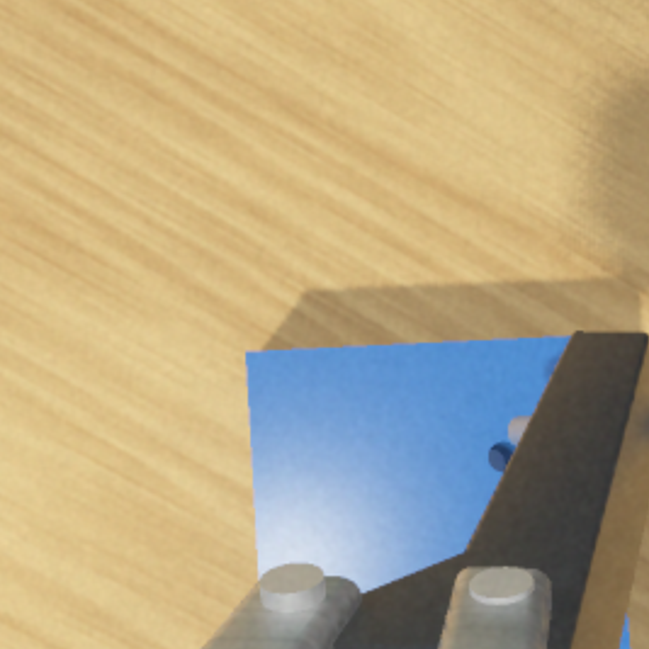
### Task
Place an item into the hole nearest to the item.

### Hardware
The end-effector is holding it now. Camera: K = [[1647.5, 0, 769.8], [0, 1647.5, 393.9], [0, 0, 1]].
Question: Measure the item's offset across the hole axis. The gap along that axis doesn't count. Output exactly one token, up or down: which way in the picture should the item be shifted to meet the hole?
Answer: down
